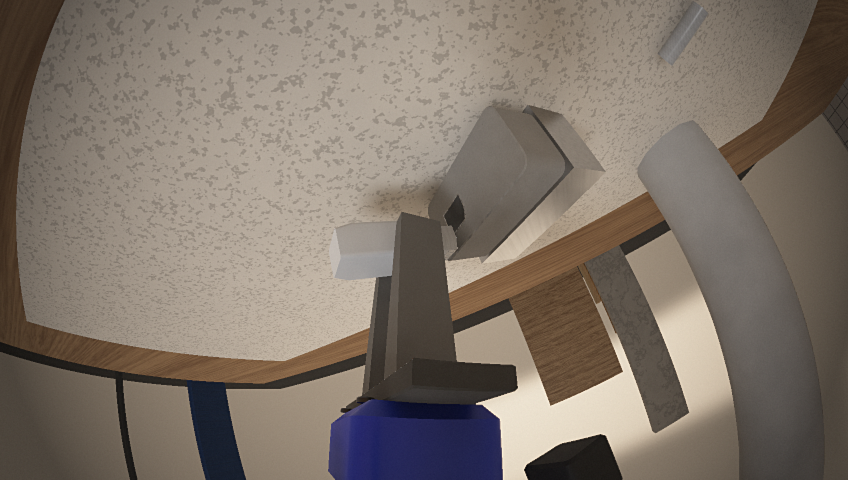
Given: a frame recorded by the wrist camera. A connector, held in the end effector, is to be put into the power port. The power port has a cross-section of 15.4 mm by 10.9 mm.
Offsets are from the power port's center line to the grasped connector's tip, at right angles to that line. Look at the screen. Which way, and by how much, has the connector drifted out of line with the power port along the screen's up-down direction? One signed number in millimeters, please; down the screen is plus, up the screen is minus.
+12 mm
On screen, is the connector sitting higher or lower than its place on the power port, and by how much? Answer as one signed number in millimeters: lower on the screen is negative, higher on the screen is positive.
-12 mm
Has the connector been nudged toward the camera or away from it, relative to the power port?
Away from it
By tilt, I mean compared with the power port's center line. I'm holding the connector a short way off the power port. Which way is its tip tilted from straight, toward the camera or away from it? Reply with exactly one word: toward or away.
away
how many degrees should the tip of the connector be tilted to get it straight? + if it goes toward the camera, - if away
+2°
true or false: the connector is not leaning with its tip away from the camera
false
